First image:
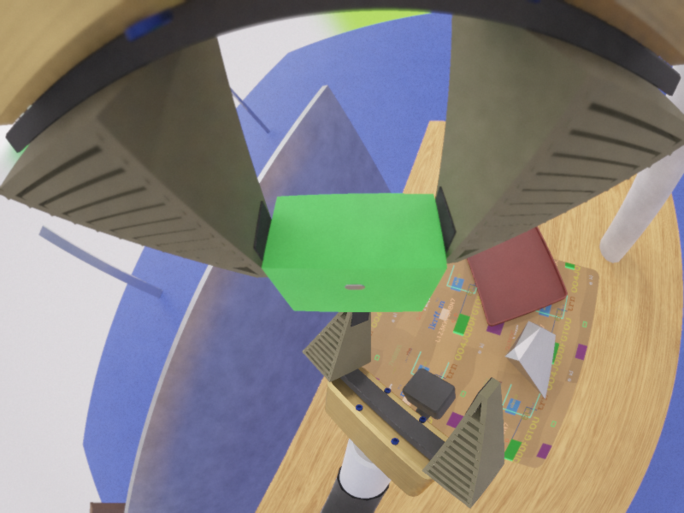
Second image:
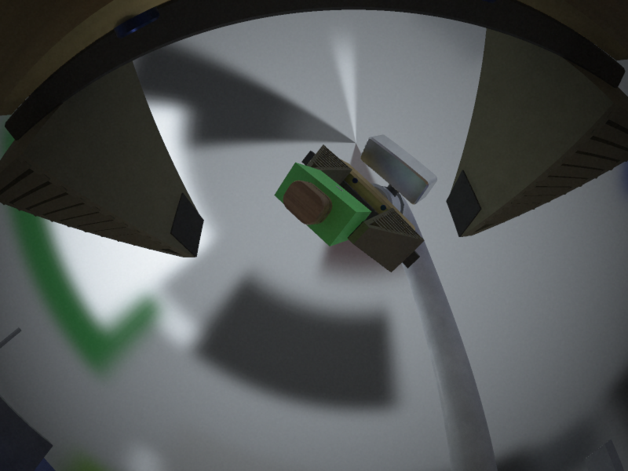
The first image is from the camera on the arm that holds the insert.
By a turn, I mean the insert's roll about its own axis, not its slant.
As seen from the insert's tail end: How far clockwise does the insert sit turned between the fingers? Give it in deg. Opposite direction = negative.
5
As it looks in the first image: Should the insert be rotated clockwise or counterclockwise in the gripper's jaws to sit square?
Counterclockwise
